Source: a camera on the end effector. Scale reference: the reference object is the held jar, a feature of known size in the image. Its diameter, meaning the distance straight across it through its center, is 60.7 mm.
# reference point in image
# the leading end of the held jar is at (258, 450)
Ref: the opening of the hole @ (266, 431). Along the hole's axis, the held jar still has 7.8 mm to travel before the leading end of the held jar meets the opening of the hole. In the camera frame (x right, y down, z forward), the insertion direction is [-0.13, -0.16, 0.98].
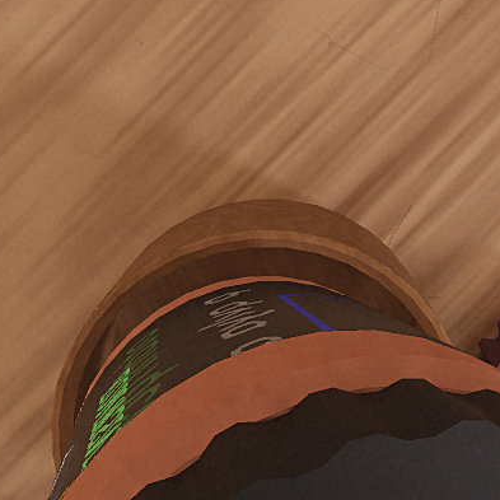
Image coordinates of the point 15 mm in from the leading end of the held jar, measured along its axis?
(271, 481)

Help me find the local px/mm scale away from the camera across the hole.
5.1

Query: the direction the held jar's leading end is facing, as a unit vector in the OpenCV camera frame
[-0.29, 0.01, 0.96]

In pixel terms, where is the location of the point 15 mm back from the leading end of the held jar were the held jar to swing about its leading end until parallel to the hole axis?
(255, 498)

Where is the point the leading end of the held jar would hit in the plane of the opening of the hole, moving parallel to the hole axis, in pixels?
(259, 428)

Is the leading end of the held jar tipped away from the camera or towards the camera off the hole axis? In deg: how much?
10° away

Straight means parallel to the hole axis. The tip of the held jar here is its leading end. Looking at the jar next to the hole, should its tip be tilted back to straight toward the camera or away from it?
Its tip should be tilted back toward the camera.

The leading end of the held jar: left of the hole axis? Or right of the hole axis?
Left

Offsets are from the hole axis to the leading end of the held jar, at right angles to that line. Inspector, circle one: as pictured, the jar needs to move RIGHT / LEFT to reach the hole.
Right

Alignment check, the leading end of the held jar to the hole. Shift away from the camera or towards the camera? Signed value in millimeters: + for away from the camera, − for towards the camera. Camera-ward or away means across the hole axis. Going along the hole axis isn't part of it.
+1

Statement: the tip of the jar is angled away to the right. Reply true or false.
false

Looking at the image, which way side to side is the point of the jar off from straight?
Left

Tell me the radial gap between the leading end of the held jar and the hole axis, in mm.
1
